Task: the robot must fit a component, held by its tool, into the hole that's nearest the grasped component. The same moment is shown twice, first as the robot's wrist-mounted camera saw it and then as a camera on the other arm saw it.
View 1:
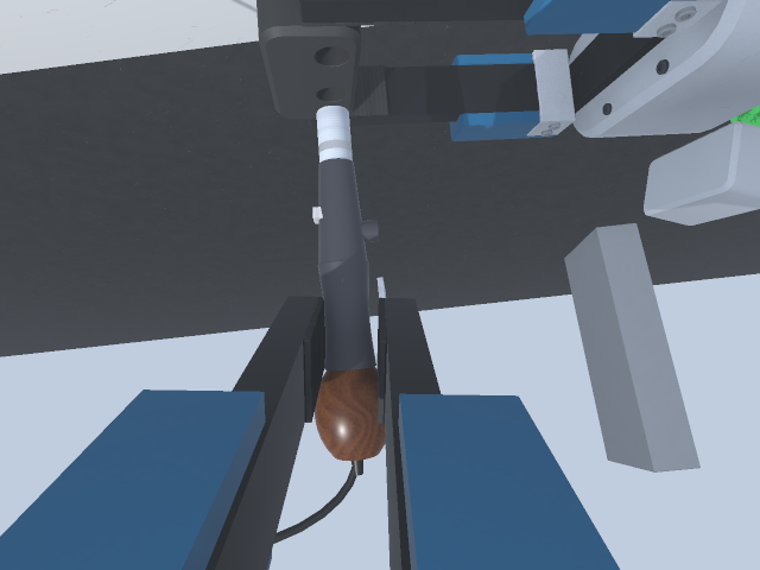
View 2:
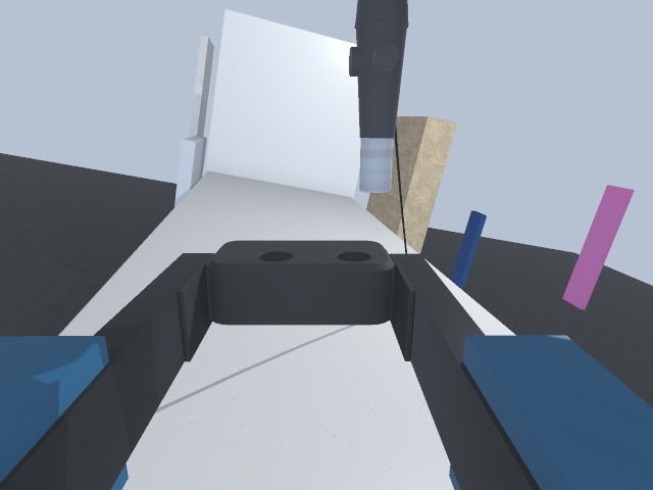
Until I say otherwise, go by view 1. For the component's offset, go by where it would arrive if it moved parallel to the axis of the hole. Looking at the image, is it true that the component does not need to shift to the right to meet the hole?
No

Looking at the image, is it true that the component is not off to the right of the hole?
Yes

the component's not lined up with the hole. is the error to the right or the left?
to the left

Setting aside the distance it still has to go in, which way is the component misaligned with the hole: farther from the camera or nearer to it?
Nearer
